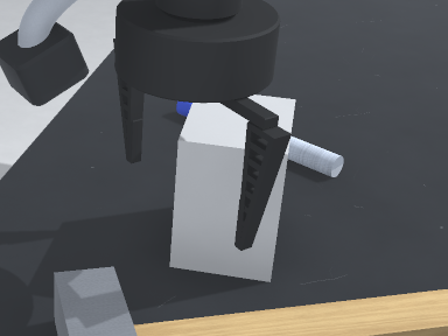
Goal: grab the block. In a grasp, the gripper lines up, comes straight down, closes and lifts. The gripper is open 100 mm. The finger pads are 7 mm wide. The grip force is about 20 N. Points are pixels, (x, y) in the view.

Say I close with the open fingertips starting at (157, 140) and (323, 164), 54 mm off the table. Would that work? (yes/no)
yes
